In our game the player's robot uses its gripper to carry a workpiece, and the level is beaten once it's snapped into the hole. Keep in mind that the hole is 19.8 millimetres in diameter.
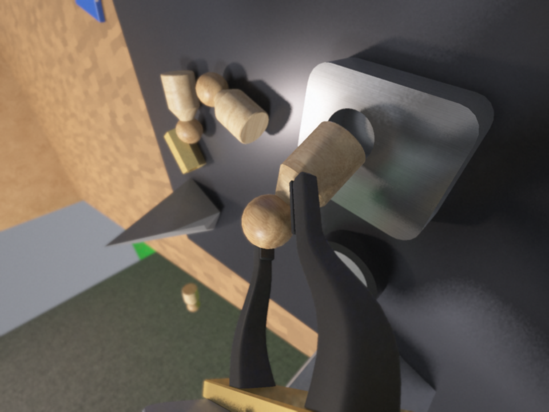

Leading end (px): (342, 142)
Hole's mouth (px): (348, 137)
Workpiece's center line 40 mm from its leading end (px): (260, 231)
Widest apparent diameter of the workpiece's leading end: 56 px
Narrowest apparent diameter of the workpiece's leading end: 22 px
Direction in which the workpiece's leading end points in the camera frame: [0.68, -0.73, 0.08]
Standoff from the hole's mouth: 7 mm
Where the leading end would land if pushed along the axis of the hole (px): (353, 136)
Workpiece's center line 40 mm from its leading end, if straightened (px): (252, 188)
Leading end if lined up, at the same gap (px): (336, 142)

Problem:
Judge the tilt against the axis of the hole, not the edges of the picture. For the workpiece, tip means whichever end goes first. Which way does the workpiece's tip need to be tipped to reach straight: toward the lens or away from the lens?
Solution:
Away from the lens, by 29.5°.

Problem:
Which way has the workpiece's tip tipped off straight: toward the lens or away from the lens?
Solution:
Toward the lens, by 29.5°.

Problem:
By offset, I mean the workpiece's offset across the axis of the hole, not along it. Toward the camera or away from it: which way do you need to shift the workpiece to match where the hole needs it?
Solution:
Away

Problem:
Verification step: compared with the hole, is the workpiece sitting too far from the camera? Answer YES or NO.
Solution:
NO

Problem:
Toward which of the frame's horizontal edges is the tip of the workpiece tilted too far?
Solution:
Toward the top edge

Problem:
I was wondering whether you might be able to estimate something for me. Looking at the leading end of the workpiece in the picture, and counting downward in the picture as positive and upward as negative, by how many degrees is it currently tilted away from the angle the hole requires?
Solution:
-19.3°
